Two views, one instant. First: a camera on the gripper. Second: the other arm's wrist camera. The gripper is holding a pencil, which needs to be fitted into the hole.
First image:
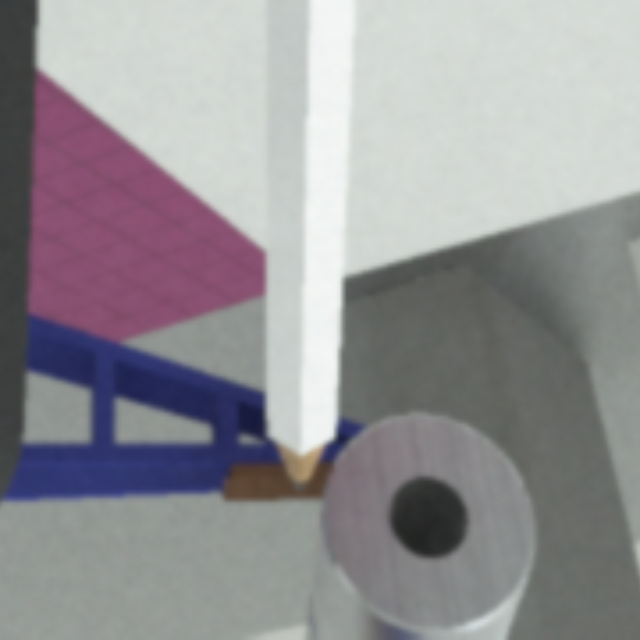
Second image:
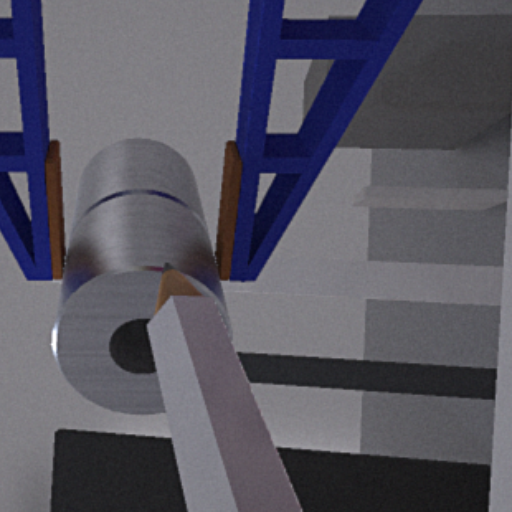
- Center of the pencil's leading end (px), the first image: (299, 487)
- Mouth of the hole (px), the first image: (428, 516)
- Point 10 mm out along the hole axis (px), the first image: (439, 470)
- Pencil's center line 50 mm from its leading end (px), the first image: (306, 140)
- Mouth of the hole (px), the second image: (142, 347)
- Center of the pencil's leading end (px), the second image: (167, 265)
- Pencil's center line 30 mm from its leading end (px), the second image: (235, 478)
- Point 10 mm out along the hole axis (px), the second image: (144, 403)
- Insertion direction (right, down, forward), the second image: [0.01, -0.48, 0.88]
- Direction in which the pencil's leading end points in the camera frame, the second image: [-0.08, -0.45, 0.89]
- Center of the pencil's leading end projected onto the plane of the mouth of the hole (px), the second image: (165, 249)
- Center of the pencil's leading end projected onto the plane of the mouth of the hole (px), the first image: (297, 503)
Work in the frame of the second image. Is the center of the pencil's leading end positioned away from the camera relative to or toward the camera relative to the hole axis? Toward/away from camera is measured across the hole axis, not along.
Toward
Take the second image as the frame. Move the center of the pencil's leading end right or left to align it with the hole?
Left
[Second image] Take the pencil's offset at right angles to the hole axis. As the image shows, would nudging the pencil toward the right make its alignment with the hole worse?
Yes
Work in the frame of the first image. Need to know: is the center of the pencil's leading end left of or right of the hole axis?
Left
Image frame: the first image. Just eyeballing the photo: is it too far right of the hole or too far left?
It's too far left.
